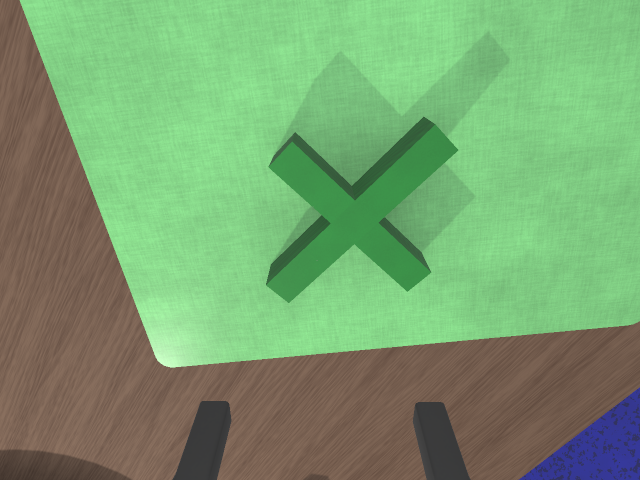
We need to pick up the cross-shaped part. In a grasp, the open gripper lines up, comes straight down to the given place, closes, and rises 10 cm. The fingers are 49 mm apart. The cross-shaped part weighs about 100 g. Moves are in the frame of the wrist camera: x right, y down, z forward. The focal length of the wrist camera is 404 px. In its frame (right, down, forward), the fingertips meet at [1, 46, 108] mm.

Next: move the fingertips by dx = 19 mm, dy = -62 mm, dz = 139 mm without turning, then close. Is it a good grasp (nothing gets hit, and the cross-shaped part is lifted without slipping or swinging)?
Yes.
